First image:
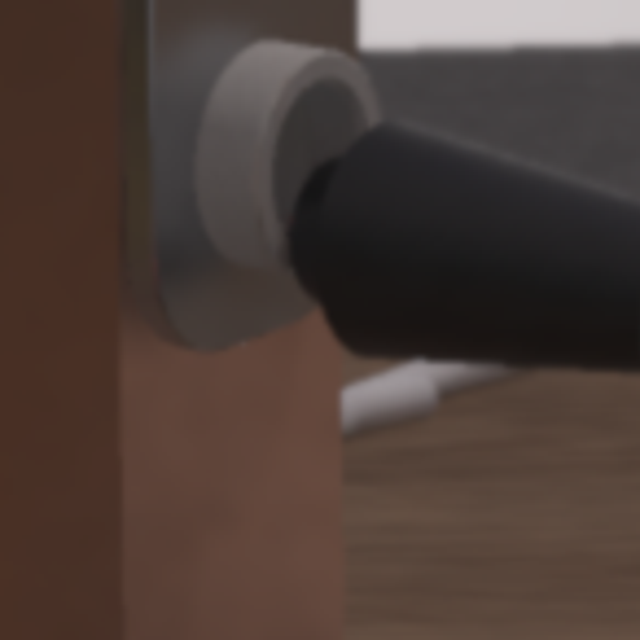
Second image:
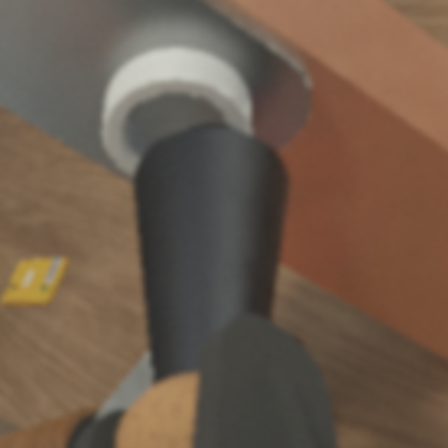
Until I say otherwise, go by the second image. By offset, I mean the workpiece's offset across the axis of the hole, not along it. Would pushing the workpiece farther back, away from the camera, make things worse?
Yes
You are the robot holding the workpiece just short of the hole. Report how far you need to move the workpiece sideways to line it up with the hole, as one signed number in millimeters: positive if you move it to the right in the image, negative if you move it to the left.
-6 mm
